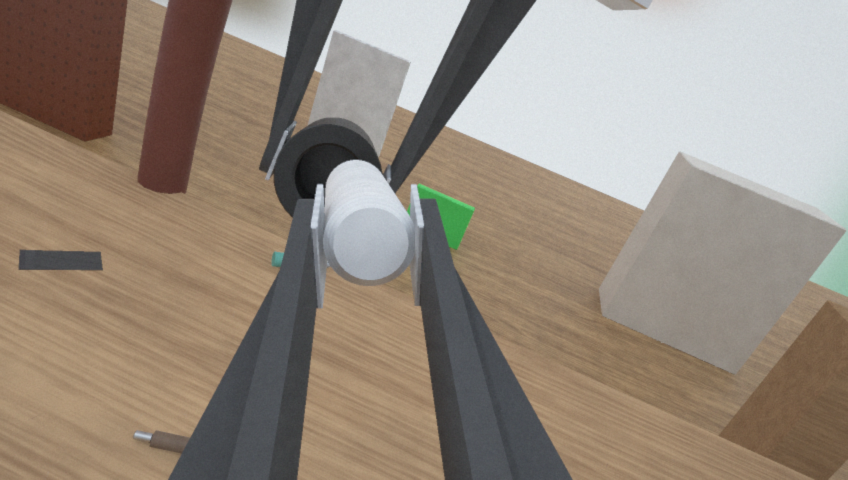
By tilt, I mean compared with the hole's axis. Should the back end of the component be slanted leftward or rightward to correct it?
It should be slanted leftward.
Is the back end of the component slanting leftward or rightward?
It slants rightward.
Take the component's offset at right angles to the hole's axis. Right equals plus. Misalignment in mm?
8 mm
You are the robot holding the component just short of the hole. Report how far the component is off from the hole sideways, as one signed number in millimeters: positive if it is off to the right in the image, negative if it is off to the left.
+8 mm
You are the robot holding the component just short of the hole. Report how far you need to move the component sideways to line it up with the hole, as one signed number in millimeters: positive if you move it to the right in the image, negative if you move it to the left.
-8 mm
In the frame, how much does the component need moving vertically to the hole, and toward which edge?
1 mm, toward the top edge
